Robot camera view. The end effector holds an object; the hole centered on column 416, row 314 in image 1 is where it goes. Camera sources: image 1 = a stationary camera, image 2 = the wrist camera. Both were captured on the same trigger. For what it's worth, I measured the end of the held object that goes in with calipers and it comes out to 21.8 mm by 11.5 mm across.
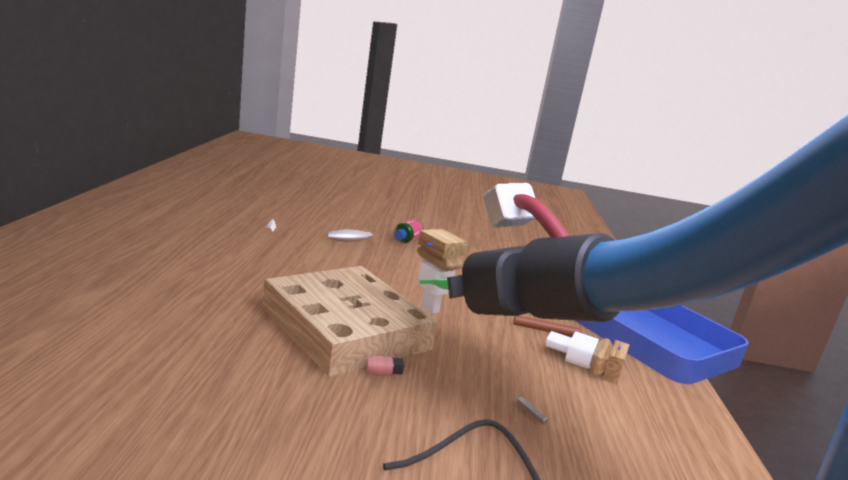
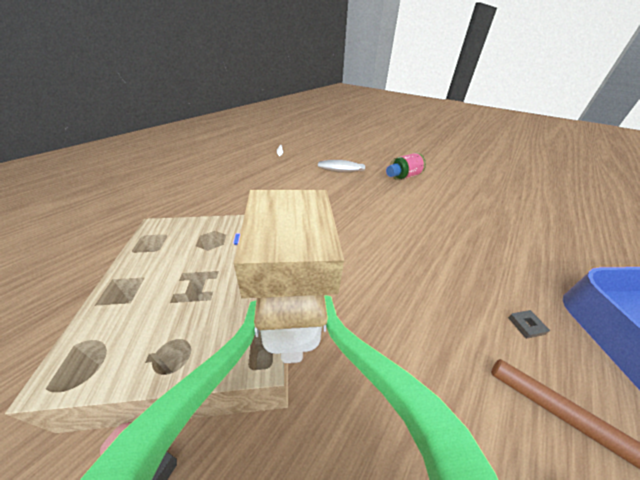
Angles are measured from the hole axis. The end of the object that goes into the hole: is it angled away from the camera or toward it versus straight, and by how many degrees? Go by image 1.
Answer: Toward the camera, 2°
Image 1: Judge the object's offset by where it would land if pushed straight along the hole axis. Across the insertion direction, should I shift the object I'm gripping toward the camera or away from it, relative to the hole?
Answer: I should shift it toward the camera.
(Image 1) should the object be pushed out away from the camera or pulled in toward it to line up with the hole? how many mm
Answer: pulled in toward the camera, 11 mm
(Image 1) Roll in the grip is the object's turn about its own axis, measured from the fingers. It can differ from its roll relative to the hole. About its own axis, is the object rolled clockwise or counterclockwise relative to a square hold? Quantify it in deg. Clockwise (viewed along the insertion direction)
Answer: 0°
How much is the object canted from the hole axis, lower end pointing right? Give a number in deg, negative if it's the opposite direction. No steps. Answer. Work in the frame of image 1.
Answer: -1
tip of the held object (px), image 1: (429, 309)
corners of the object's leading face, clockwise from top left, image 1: (420, 305), (427, 304), (439, 312), (431, 313)
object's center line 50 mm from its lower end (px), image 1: (438, 266)
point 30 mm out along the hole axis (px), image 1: (420, 288)
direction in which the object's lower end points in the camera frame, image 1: [-0.18, 0.94, 0.29]
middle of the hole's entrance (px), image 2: (261, 348)
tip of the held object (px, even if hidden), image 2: (291, 343)
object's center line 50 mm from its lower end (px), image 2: (290, 284)
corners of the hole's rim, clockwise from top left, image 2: (251, 329), (274, 328), (272, 368), (247, 371)
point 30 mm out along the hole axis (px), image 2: (253, 318)
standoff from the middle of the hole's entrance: 3 mm
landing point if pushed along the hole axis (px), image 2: (292, 346)
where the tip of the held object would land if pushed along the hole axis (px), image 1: (429, 311)
